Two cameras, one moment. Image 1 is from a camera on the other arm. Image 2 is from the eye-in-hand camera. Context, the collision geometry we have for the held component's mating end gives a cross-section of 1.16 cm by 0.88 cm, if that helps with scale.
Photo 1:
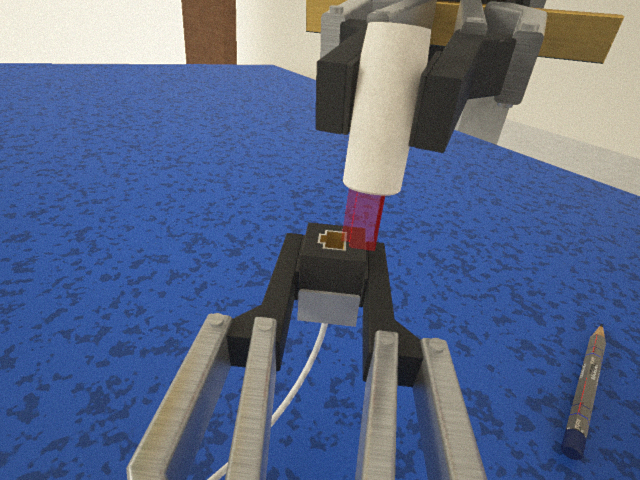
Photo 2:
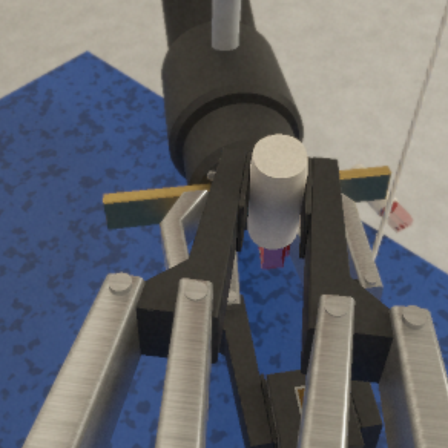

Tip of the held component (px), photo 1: (361,240)
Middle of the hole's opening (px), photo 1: (335,240)
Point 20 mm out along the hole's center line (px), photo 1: (340,193)
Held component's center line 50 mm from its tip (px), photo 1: (399,29)
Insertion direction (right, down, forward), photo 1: [-0.07, 0.85, 0.53]
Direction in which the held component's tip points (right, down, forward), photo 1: [-0.11, 0.91, 0.41]
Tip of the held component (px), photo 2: (269,251)
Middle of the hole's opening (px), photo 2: (313,407)
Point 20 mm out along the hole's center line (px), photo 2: (321,377)
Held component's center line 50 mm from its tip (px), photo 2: (280,156)
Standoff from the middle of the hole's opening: 25.0 mm
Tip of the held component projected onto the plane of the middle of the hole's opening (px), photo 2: (265,295)
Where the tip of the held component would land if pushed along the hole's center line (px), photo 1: (351,310)
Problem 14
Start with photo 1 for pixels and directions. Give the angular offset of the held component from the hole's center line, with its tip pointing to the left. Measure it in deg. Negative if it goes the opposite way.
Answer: 2
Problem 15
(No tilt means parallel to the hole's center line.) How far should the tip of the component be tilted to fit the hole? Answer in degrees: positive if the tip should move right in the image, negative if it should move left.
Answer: +2°
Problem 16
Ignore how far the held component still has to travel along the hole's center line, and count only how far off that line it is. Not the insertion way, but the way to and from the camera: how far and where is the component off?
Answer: 39.1 mm too close to the camera
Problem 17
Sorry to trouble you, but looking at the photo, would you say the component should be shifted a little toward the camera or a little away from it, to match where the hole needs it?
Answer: away
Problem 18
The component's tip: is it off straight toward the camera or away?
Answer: Toward, by 8°.
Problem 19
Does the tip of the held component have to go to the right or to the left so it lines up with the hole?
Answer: Left
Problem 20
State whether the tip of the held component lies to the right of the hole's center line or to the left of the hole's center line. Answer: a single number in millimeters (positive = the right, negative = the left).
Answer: 8.4
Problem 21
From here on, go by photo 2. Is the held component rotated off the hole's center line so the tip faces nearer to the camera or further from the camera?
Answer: Further
